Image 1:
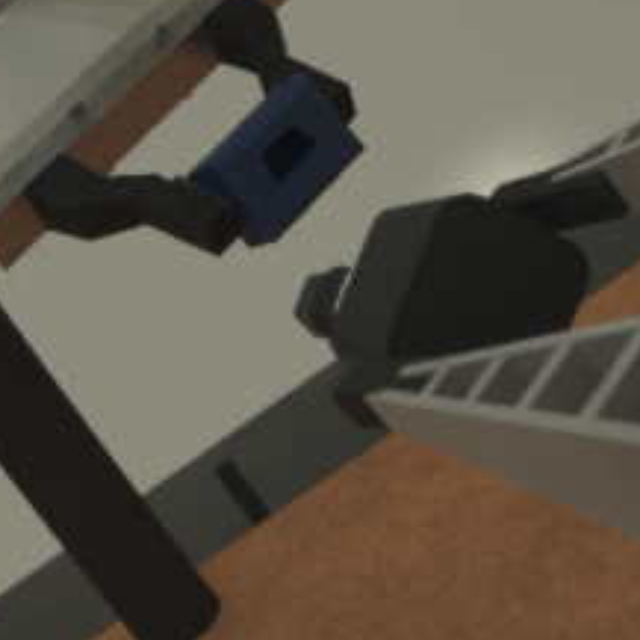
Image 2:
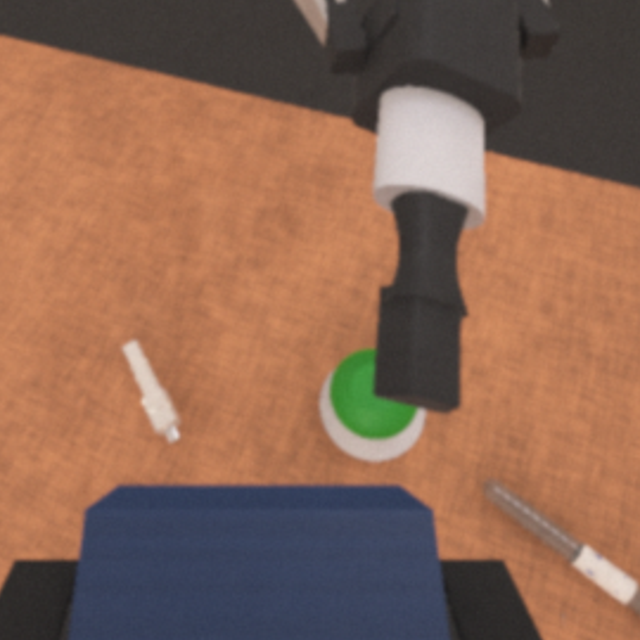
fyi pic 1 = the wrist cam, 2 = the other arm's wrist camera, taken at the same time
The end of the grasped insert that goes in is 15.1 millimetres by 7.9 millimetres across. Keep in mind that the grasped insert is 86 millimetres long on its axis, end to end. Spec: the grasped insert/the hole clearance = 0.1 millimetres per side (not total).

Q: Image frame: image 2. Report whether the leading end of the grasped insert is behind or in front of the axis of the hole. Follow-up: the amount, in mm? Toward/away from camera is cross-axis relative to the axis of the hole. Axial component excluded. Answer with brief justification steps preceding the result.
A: Image 2: leading end at (422, 403), hole at (267, 493)
Image 1: leading end at (314, 300), hole at (287, 152)
Let g be the gap along the axis, d the offset away from image 2's camera, and s the offset to the right in image 2
s ≈ 21.9 mm
In image 2 it looks 13.5 mm out along the axis: 1.0 g - 0.09 d + 0.01 s = 13.5
In image 1 it looks 32.5 mm across the axis (down is positive): 0.98 d + 0.18 s = 32.5
Solving: g = 15.9 mm, d = 29.1 mm
Answer: behind, 29.1 mm
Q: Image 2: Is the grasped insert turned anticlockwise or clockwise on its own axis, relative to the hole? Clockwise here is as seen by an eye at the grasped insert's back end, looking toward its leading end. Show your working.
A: Across its leading end, its midline runs from (386, 394) to (457, 412)
Matched to the hole, that would run from (379, 397) to (465, 410)
So it's rolled about 23° anticlockwise
Answer: anticlockwise
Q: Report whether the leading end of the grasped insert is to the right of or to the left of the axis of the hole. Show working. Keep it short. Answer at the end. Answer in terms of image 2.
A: Leading end at (422, 403), hole at (267, 493)
Gap along the axis ≈ 15.9 mm
Pushed straight in, it lands at (436, 509)
Its miss has a component of 164.4 px to the right
Scale that way ≈ 7.52 px/mm
Offset = 164.4 / 7.52 = 21.9 mm
Answer: right
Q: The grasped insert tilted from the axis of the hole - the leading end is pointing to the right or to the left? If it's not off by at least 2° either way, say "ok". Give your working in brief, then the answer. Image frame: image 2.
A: Leading end at (422, 403)
50 mm back along its center line: (431, 150)
If it were straight, that would be at (390, 155)
The difference has a component of 40.1 px to the right
At about 5.04 px/mm, that's 40.1 / 5.04 = 8.0 mm
Its back end leans asin(8.0 / 50) = 9° that way, so its leading end points to the left
Answer: left
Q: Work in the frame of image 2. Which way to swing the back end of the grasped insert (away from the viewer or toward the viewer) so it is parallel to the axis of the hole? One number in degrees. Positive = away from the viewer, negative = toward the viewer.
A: 2
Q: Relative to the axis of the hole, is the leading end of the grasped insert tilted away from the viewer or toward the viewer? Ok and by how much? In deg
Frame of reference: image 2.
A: away, 2°
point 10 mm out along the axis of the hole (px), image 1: (305, 144)
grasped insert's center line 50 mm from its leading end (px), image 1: (398, 304)
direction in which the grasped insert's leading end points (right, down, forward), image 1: [-0.21, -0.06, 0.98]
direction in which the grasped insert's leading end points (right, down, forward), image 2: [-0.15, 0.89, -0.44]
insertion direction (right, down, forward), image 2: [0.00, 0.87, -0.49]
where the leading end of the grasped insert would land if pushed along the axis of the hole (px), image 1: (286, 304)
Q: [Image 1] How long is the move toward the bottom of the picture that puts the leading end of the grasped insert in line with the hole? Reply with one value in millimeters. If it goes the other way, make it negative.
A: -34.5
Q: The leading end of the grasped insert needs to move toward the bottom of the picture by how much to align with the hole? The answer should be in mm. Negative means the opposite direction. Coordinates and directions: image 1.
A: -34.5
